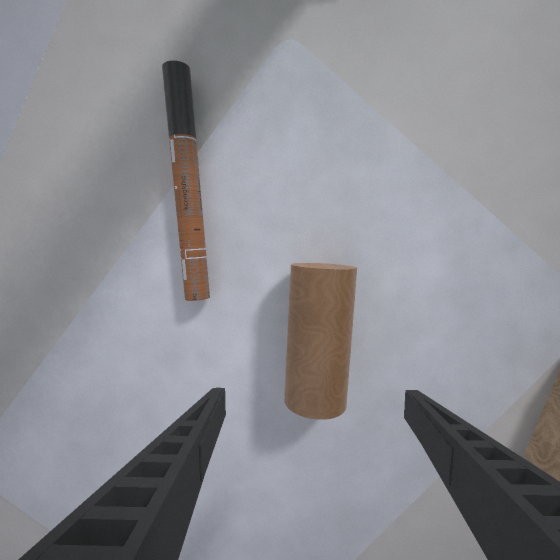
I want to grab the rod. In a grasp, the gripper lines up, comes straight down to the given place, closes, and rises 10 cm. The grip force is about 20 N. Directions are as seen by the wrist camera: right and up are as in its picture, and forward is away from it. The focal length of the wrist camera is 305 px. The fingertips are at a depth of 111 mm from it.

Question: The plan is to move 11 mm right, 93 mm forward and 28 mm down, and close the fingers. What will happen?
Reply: It's held firmly, and lifts cleanly.

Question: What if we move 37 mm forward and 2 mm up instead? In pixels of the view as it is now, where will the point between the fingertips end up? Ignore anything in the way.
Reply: [305, 368]

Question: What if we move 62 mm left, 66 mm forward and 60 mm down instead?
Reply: [195, 460]
